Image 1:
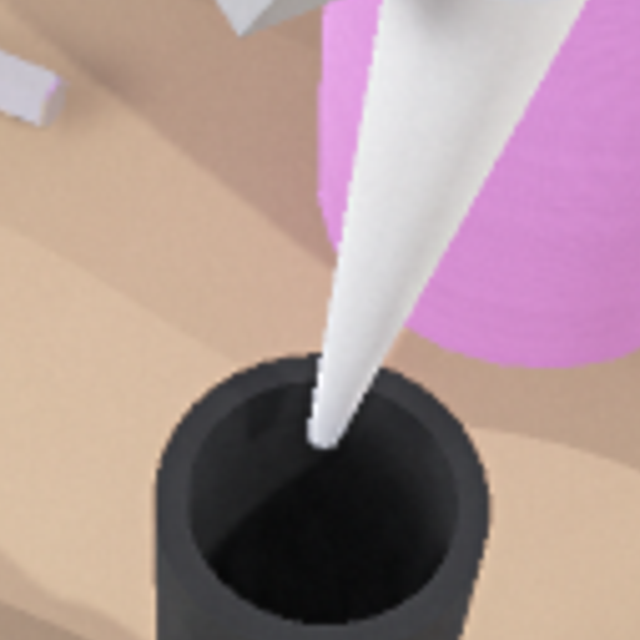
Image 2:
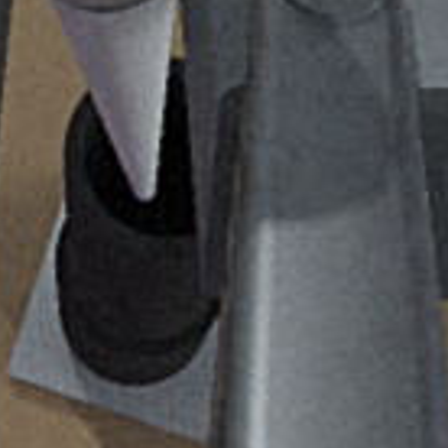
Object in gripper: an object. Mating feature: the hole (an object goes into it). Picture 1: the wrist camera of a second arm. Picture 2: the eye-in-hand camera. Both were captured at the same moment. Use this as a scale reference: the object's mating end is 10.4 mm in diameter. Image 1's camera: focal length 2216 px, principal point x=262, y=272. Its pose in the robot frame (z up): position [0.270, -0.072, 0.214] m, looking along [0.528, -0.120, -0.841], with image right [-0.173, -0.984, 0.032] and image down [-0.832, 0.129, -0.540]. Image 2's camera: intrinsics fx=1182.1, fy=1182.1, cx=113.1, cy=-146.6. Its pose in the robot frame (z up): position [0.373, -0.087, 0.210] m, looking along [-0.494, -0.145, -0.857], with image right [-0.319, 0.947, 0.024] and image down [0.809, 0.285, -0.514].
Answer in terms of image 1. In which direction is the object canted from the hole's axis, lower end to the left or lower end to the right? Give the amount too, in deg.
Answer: Left, 6°
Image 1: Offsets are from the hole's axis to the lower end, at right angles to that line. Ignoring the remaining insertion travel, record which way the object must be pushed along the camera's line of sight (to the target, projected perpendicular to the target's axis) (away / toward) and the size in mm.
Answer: Toward, 4.7 mm
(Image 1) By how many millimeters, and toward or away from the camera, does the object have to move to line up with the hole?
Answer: 4.7 mm toward the camera.
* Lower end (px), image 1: x=324, y=433
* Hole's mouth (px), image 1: x=322, y=499
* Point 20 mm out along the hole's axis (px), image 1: x=341, y=343
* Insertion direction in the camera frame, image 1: [-0.03, 0.54, 0.84]
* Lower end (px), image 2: x=144, y=190
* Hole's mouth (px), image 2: x=165, y=153
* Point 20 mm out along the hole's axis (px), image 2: x=179, y=90
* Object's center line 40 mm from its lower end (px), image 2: x=118, y=23
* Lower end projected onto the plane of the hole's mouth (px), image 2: x=144, y=190
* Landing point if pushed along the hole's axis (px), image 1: x=323, y=435
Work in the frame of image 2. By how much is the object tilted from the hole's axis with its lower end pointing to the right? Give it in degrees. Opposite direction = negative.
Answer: 6
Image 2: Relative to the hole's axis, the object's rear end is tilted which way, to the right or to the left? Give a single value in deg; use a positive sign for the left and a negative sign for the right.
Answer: 6
